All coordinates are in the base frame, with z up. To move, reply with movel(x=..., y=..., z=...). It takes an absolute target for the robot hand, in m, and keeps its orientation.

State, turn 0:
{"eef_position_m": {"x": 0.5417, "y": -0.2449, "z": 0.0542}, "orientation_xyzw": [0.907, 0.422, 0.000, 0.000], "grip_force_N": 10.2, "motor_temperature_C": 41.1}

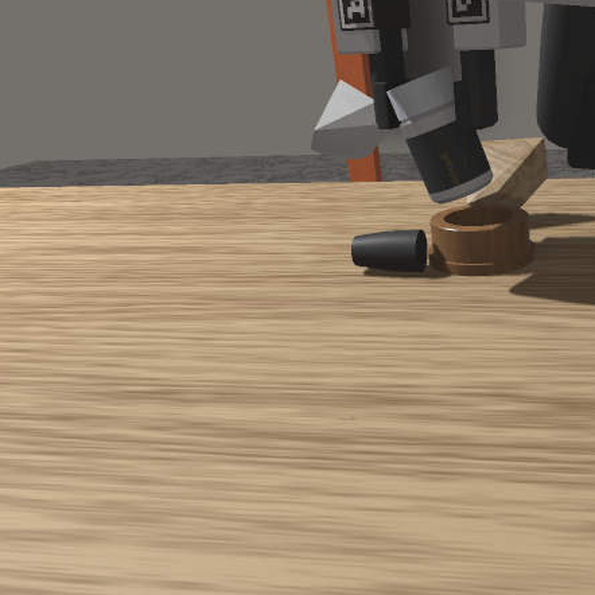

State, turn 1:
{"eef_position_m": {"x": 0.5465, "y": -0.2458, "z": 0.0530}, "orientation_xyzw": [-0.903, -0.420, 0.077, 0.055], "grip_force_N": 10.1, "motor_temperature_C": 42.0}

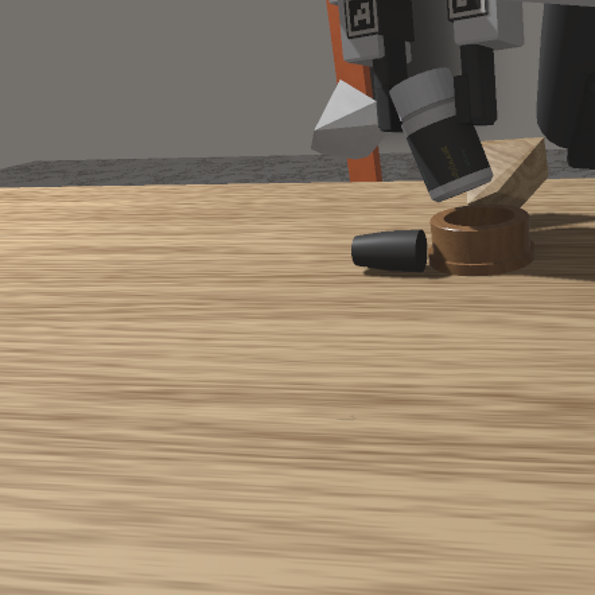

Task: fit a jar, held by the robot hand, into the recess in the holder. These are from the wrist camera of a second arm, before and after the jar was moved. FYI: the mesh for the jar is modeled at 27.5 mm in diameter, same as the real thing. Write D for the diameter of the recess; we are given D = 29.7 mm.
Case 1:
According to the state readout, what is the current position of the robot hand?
{"x": 0.5465, "y": -0.2458, "z": 0.0530}
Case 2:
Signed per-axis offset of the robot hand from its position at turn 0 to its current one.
{"x": 0.0048, "y": -0.0009, "z": -0.0012}
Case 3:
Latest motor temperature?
42.0 C
